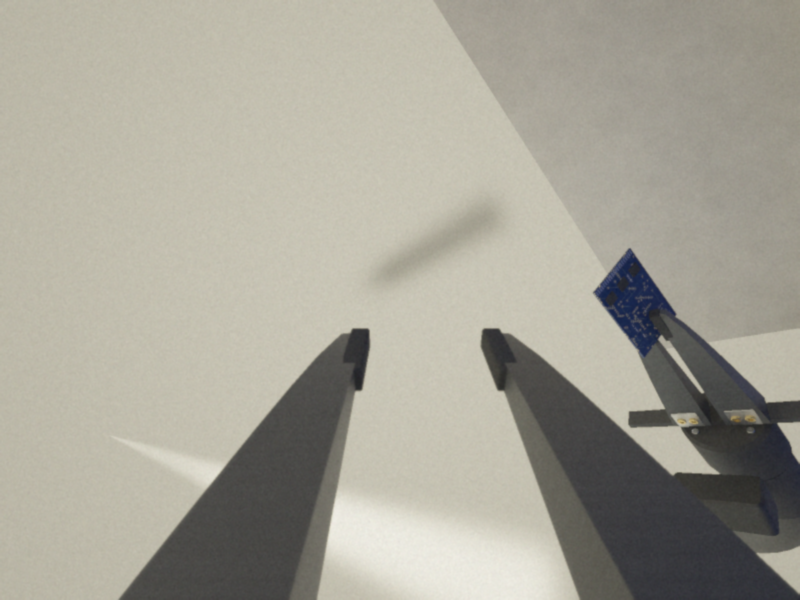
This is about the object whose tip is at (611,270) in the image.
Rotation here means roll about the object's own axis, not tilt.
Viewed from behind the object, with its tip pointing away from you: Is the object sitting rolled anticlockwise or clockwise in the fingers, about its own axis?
Anticlockwise
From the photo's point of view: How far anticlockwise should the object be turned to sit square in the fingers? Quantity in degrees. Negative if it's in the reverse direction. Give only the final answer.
30
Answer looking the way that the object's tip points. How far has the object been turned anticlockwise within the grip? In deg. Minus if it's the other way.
30
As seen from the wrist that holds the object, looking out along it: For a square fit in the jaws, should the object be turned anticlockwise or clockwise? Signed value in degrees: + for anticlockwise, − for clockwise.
-30
